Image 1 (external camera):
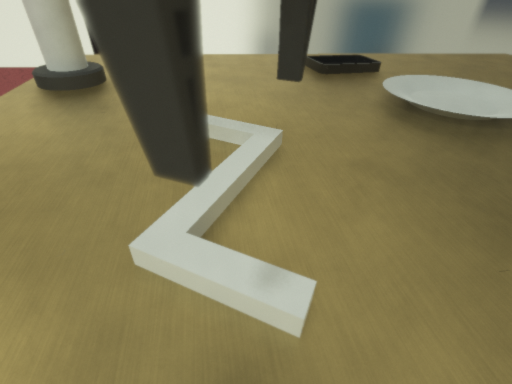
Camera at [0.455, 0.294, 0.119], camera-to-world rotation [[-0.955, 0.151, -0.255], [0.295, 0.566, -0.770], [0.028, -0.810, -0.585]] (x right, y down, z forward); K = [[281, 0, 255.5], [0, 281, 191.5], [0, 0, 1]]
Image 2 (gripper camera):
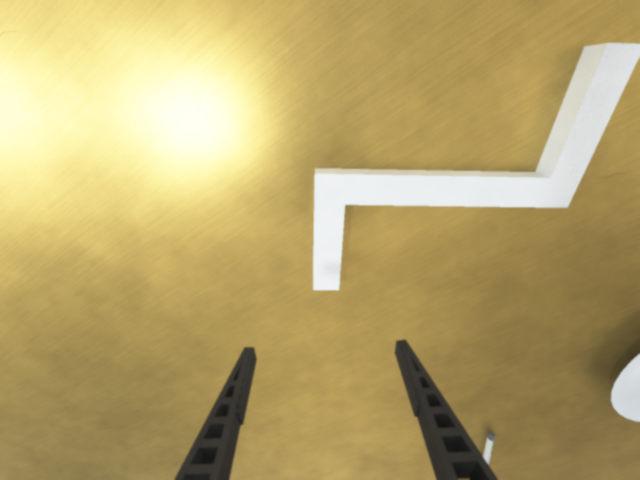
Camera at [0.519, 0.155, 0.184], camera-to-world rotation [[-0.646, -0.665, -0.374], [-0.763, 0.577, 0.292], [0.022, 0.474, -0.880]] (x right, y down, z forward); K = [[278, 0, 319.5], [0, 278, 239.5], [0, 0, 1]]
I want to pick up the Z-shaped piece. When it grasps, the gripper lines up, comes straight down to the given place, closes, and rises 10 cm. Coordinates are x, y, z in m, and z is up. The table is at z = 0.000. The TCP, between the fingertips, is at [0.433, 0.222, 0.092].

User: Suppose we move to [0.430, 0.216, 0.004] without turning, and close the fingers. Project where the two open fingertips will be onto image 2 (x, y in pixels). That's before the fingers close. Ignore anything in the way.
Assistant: [284, 254] and [373, 250]

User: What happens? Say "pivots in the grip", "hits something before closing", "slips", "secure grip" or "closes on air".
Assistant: secure grip
